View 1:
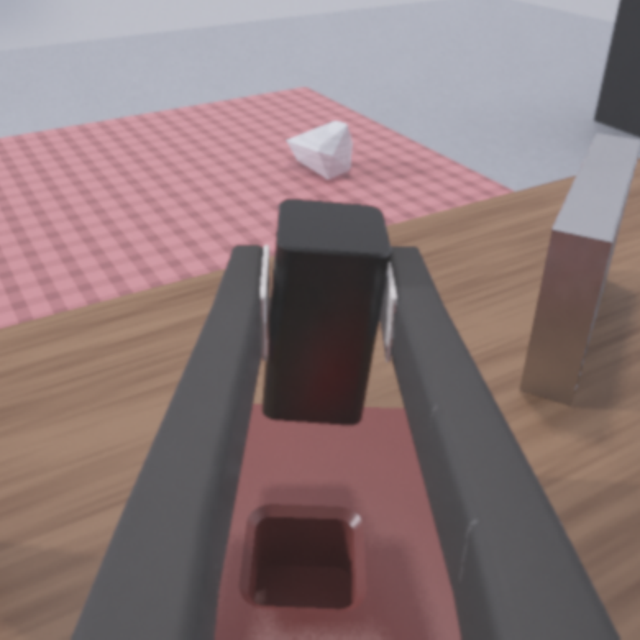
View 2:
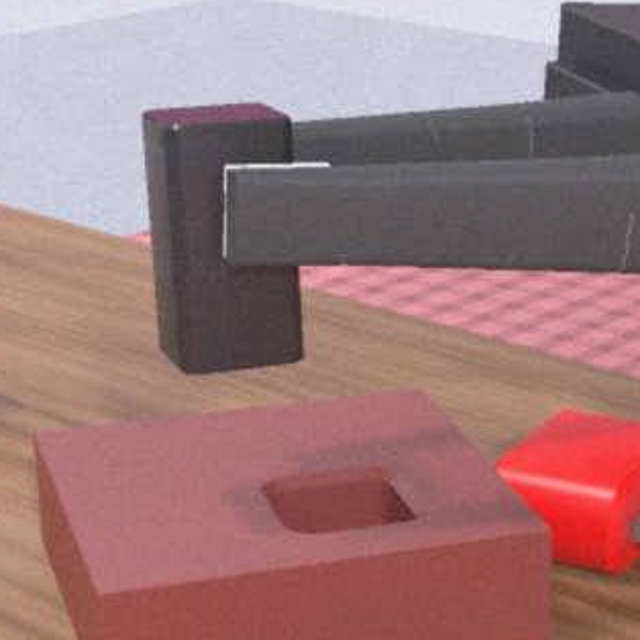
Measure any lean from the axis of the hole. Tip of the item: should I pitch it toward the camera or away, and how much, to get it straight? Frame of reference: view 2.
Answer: Away, 5°

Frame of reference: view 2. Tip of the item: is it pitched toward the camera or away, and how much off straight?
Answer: Toward, 5°

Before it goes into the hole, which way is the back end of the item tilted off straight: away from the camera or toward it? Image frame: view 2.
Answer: The back end is tilted 5° away from the camera.

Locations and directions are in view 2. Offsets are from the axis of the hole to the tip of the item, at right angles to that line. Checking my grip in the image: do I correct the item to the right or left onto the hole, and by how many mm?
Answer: Right, 17.4 mm

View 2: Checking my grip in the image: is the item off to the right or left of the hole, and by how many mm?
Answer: Left, 17.4 mm

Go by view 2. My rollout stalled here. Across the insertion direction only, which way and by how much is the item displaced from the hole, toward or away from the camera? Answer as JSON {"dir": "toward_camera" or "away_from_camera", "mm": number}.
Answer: {"dir": "toward_camera", "mm": 3.5}

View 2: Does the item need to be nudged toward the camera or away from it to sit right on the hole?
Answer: Away from it
